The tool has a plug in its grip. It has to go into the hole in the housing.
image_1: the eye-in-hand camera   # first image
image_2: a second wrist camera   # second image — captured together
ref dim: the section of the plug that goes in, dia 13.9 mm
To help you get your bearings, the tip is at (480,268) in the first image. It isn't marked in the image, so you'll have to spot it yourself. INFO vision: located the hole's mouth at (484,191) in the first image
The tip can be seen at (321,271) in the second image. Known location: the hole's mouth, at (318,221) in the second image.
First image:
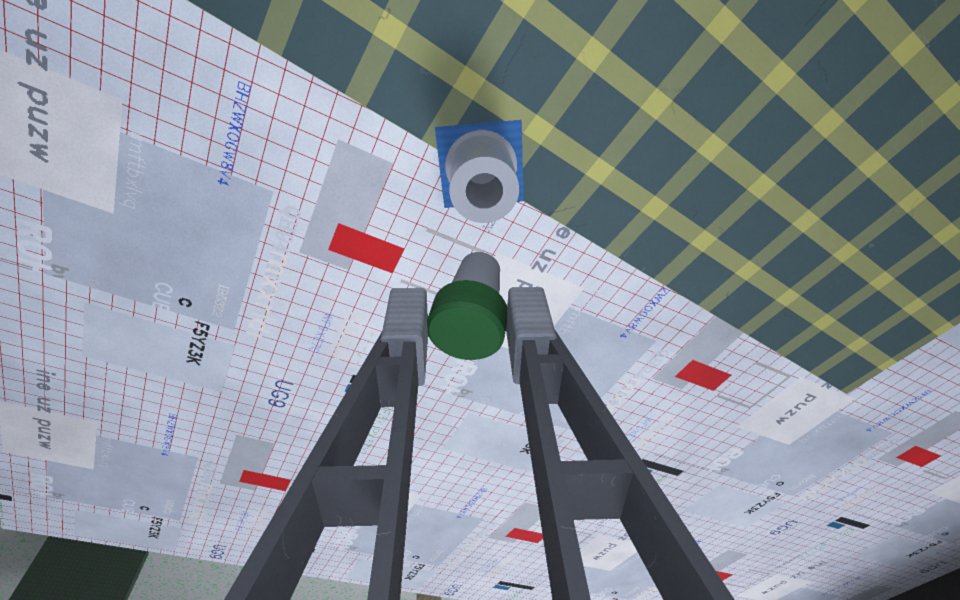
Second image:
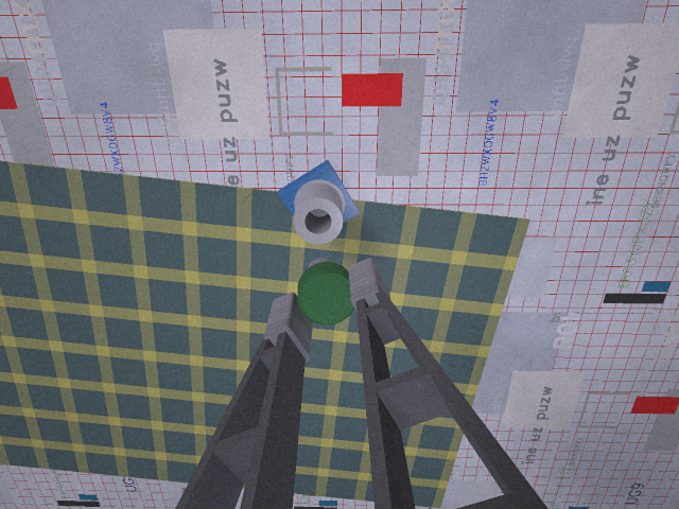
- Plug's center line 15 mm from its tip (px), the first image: (472,302)
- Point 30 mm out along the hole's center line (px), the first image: (488,225)
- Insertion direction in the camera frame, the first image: [-0.04, -0.56, 0.83]
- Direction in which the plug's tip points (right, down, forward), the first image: [0.14, -0.64, 0.76]
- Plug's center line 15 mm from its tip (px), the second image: (325,285)
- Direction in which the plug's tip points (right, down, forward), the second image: [-0.13, -0.27, 0.95]
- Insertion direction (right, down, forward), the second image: [-0.02, -0.45, 0.89]
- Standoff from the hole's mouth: 0.0577 m
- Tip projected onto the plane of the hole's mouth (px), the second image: (324,218)
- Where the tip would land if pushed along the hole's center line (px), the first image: (474,191)

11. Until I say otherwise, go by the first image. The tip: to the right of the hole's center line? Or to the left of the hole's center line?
Left

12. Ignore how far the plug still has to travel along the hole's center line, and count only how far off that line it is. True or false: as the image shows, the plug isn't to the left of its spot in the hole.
False

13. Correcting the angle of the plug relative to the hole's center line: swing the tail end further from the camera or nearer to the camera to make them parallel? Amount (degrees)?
5 degrees nearer

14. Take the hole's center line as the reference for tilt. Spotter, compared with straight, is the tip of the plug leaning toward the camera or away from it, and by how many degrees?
Toward the camera, 5°

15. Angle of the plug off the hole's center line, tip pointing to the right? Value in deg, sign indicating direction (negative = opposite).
11

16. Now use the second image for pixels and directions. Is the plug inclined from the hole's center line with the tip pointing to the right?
No
